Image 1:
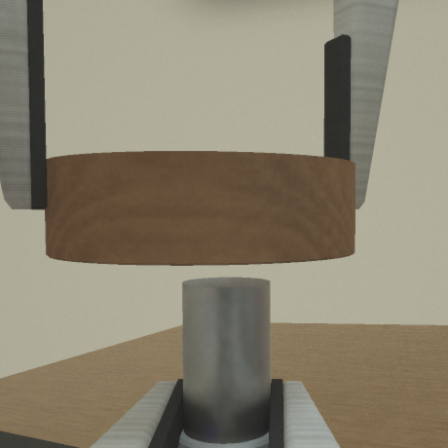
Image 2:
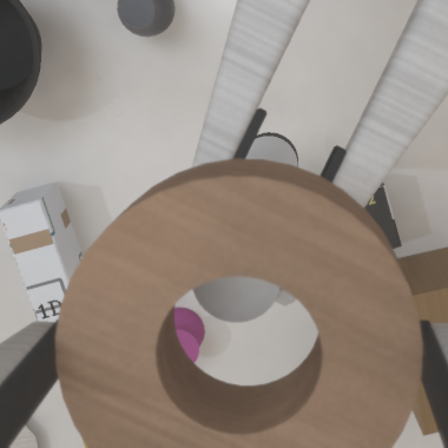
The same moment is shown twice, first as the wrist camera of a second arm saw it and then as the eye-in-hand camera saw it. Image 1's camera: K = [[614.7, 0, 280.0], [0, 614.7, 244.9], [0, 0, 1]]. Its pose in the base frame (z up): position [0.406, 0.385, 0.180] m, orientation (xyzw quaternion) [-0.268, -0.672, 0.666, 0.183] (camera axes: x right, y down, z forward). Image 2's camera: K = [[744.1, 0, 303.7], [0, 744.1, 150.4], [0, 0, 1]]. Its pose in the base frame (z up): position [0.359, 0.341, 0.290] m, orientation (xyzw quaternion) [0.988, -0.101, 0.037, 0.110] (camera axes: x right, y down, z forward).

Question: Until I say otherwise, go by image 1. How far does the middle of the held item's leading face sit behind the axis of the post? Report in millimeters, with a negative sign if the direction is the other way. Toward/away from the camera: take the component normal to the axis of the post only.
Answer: 3.6
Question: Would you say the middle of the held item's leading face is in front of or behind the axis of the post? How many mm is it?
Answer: 3.6 mm behind
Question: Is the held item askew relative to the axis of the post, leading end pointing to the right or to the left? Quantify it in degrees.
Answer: 0°
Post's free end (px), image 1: (226, 281)
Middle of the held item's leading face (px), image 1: (205, 252)
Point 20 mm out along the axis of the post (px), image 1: (225, 166)
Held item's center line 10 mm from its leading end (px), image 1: (204, 196)
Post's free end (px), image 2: (236, 280)
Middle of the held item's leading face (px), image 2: (247, 316)
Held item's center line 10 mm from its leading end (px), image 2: (242, 341)
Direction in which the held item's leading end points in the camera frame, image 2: [0.00, -0.15, 0.99]
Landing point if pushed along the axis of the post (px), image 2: (249, 306)
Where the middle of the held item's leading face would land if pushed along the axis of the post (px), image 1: (205, 279)
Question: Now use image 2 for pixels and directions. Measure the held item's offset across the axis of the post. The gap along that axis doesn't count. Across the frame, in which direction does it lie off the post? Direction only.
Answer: right
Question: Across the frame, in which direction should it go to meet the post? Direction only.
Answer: left
